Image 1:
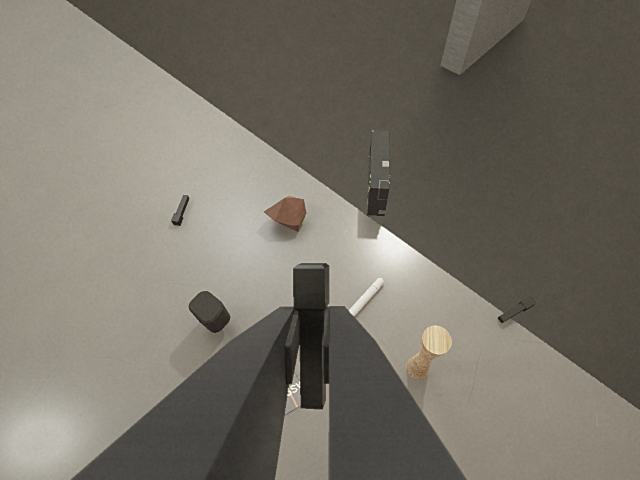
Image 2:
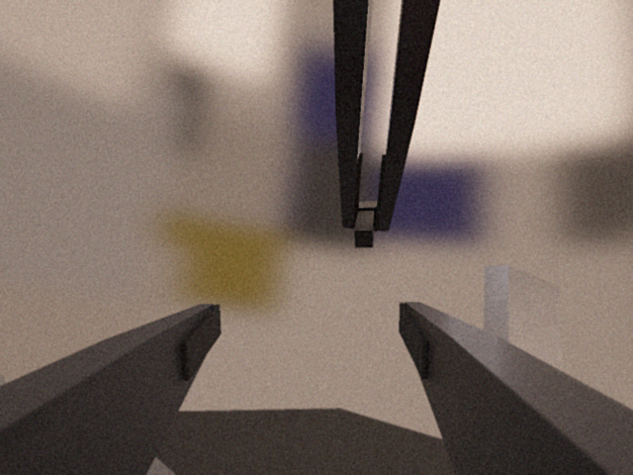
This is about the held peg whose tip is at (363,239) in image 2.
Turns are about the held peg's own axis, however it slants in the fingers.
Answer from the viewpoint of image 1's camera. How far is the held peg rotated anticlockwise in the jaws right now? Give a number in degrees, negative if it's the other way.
-8

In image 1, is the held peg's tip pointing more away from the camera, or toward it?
away

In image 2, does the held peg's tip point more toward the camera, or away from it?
toward

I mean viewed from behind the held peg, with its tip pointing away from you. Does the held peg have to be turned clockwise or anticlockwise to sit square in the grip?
anticlockwise
